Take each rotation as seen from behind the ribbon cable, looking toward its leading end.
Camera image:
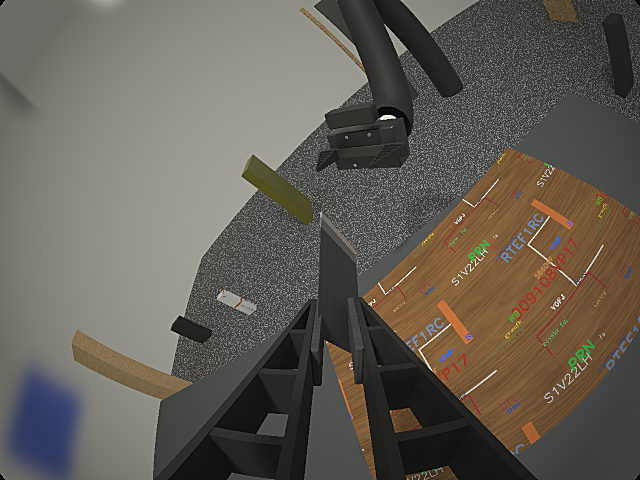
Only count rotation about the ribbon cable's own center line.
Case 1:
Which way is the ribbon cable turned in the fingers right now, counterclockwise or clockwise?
counterclockwise
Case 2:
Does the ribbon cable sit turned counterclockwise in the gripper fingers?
yes
